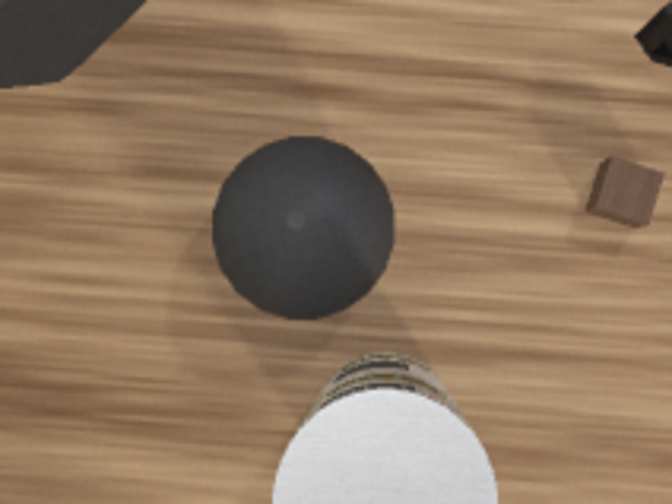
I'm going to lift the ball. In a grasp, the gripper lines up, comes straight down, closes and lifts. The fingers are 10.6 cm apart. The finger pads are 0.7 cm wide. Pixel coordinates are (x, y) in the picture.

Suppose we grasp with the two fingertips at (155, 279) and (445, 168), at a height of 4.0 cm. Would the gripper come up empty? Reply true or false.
false
